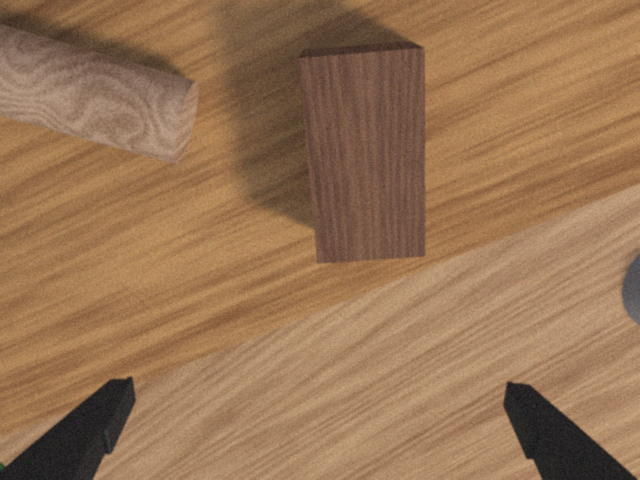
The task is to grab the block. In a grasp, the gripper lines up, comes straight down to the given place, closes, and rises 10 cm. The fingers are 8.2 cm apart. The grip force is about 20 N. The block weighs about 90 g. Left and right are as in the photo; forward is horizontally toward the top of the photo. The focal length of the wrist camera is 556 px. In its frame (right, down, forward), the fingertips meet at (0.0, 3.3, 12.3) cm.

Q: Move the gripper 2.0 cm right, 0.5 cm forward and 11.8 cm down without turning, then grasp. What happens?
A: The fingers miss it, and close on air.
